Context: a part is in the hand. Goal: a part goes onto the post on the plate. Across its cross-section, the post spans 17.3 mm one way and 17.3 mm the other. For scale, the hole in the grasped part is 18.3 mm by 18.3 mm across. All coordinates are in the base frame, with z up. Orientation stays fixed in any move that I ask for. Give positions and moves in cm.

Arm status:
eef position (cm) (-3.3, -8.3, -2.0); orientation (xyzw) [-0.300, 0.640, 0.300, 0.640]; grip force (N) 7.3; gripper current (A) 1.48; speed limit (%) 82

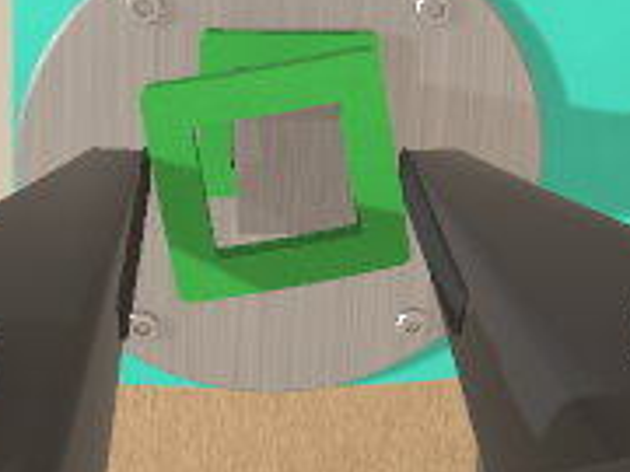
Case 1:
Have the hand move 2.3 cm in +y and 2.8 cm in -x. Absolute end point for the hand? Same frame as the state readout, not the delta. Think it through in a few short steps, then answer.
Now at (-3.3, -8.3, -2.0)
Move by (-2.8, 2.3, 0.0)
x: -3.3 - 2.8 = -6.1
y: -8.3 + 2.3 = -6.0
z: -2.0 + 0.0 = -2.0
Answer: (-6.1, -6.0, -2.0)
